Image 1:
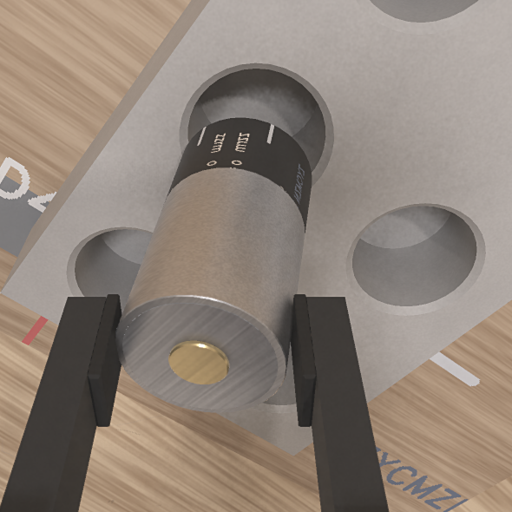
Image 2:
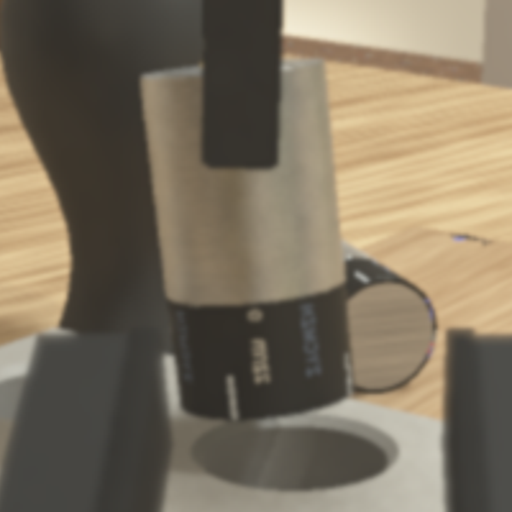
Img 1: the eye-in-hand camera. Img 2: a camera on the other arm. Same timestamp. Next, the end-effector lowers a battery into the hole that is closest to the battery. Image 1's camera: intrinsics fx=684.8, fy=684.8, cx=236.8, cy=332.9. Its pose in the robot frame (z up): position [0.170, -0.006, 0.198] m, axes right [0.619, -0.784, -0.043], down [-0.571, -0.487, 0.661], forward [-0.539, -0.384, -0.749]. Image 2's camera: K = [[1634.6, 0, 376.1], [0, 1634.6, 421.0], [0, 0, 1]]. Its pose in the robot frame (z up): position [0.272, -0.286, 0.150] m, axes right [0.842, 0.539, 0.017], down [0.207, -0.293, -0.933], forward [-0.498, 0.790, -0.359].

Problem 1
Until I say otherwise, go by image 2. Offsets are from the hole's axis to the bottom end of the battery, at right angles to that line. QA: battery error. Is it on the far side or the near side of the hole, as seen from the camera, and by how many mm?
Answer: Far side, 2.1 mm

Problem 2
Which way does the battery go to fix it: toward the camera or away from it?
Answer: Toward the camera, 2.1 mm.

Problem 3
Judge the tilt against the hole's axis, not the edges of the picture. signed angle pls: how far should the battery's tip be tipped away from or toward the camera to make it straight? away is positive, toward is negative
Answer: +6°

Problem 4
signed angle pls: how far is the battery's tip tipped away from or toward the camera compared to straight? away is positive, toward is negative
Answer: -6°

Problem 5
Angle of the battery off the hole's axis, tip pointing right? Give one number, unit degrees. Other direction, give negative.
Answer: 6

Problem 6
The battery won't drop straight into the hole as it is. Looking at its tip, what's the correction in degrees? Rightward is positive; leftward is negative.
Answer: -6°
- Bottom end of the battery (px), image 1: (245, 177)
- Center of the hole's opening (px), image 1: (256, 141)
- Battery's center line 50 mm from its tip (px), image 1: (209, 319)
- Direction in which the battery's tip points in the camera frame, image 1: [0.15, -0.72, 0.68]
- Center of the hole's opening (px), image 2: (295, 449)
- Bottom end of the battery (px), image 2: (267, 397)
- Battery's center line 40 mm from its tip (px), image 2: (245, 184)
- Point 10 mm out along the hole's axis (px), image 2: (295, 400)
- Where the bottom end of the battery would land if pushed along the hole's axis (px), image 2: (268, 446)
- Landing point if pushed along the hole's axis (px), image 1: (247, 159)
